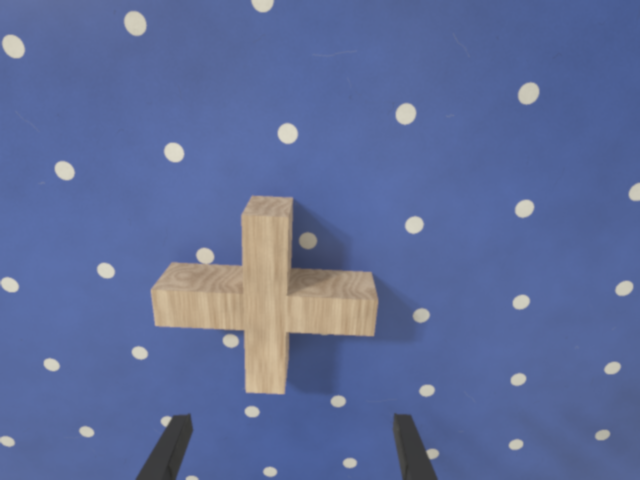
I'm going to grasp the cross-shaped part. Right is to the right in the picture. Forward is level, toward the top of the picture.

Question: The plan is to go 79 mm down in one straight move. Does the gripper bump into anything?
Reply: Yes
